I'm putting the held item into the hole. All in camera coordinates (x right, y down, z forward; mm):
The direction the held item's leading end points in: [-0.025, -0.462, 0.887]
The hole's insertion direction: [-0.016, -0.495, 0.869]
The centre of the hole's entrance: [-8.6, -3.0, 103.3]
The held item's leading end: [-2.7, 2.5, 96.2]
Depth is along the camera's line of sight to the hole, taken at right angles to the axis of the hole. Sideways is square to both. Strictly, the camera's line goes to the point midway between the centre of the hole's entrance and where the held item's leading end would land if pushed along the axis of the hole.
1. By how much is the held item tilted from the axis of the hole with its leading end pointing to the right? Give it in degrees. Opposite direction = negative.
0
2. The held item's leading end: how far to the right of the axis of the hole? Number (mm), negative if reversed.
5.8
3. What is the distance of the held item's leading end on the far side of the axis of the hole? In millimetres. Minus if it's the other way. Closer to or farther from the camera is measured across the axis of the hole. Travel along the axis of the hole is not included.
0.8
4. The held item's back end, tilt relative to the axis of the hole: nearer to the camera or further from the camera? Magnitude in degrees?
Nearer, 2 degrees
